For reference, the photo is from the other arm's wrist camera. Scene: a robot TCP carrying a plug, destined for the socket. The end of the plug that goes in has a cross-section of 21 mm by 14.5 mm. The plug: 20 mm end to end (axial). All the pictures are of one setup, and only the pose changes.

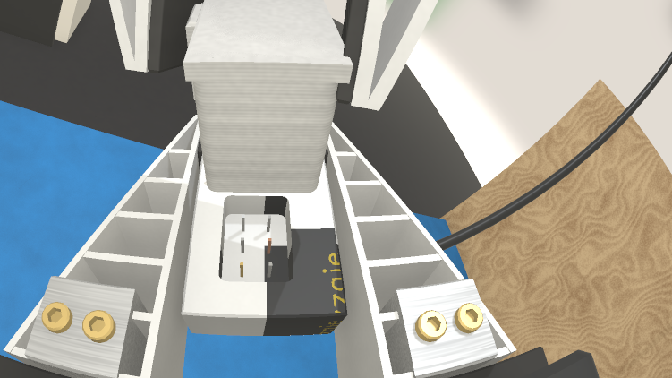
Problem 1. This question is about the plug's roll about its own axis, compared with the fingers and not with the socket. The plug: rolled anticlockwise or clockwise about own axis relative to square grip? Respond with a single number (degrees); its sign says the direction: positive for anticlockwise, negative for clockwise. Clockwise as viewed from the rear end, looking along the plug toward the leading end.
15

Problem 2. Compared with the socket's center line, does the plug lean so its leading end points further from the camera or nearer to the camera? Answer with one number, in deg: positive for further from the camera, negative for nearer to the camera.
0

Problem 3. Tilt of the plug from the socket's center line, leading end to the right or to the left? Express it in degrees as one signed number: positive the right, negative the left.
0
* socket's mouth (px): [256, 235]

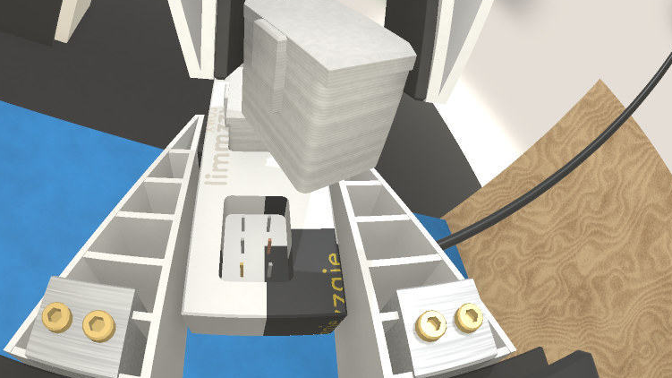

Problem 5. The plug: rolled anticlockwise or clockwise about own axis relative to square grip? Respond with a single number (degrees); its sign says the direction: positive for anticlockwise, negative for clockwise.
32

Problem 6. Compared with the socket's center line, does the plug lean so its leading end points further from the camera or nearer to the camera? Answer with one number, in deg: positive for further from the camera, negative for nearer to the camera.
-3

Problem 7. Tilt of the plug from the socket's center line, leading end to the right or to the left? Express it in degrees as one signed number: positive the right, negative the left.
-1
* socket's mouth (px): [256, 235]

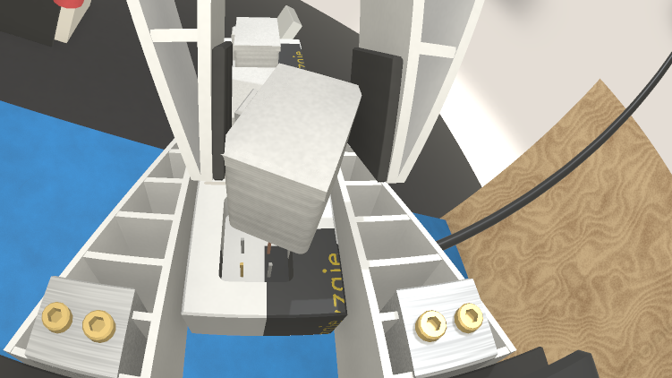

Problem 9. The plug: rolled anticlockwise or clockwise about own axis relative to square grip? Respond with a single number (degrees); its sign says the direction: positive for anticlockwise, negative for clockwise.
-25

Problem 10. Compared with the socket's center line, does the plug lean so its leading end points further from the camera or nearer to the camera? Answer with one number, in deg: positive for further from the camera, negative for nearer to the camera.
2

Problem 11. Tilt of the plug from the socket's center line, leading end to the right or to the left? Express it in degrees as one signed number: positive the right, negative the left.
1
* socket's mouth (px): [256, 235]

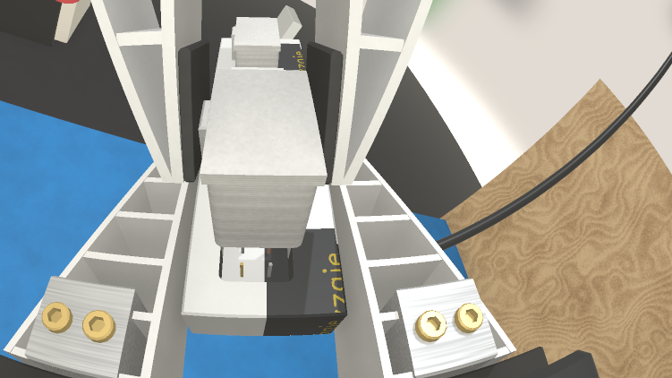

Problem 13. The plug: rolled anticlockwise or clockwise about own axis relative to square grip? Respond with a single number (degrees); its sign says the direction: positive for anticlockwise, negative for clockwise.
0

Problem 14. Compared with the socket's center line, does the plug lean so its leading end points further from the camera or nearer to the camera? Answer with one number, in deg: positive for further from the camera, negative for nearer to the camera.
0

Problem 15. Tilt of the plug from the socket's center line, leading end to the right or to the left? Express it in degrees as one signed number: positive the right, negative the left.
0
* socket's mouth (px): [256, 235]

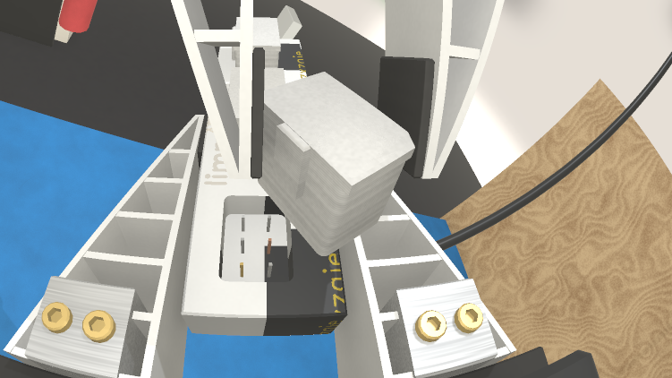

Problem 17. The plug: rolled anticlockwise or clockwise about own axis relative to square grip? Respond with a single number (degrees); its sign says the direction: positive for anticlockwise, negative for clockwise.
32

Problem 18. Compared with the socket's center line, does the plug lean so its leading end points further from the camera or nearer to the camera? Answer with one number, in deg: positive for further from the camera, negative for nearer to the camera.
-3
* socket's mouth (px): [256, 235]

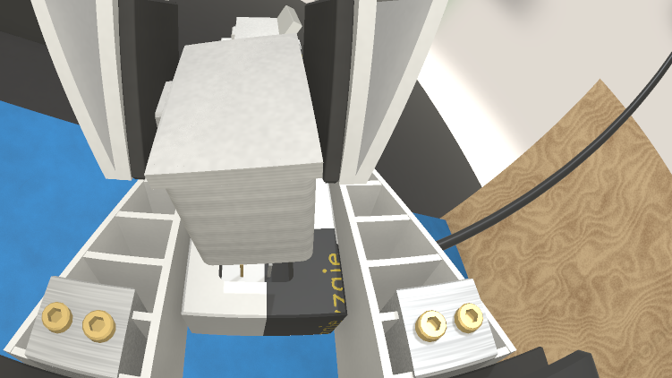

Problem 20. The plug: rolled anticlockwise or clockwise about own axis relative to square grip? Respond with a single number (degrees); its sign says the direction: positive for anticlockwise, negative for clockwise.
0

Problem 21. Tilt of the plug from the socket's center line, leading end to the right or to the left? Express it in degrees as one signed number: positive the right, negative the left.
8
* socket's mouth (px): [256, 235]

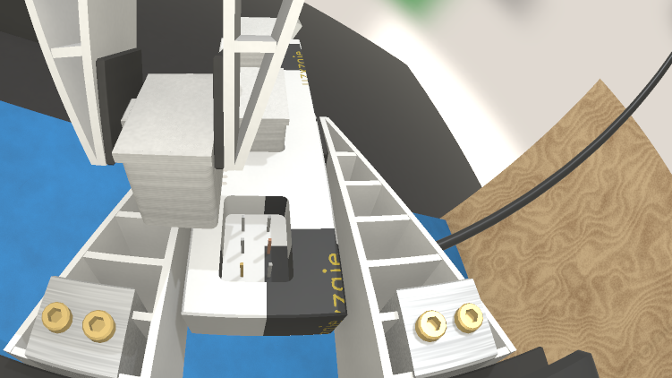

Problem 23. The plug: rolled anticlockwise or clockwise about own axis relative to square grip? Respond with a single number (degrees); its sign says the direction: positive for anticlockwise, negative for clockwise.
0

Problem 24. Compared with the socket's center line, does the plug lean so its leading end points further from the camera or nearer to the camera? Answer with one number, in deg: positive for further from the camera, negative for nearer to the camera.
-3

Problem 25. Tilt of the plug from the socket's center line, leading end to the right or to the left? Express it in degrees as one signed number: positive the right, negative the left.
-1
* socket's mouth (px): [256, 235]

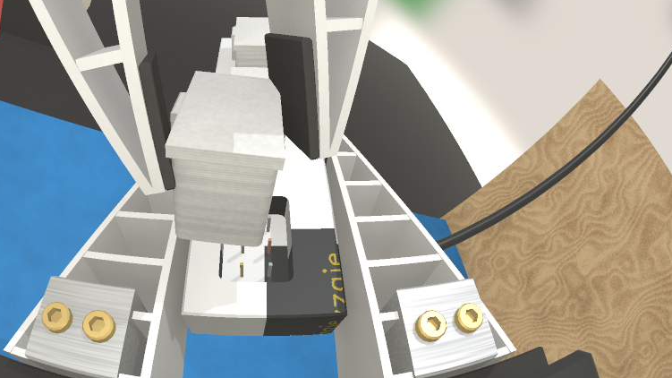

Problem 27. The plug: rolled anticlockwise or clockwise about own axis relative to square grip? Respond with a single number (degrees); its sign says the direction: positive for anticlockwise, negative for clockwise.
-17

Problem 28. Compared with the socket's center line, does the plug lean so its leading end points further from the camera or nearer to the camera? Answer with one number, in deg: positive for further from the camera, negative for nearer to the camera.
-9

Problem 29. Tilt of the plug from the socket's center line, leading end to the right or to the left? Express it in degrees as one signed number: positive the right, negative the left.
-6
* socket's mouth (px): [256, 235]
